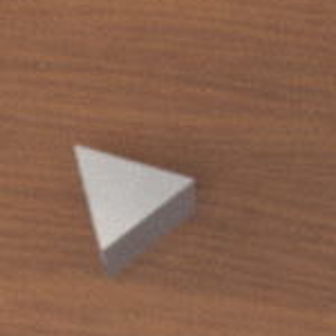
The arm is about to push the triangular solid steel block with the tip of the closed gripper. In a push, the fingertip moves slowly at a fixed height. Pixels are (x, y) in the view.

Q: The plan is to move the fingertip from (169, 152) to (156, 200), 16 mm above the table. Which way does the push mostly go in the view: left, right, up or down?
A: down

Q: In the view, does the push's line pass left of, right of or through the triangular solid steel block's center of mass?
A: Right of it

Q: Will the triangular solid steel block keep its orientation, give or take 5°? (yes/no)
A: no
